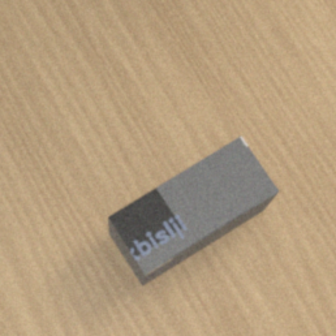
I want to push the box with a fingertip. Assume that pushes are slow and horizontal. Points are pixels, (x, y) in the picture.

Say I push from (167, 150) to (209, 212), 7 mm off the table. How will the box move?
It slides, and turns clockwise by about 40° (seen from above).
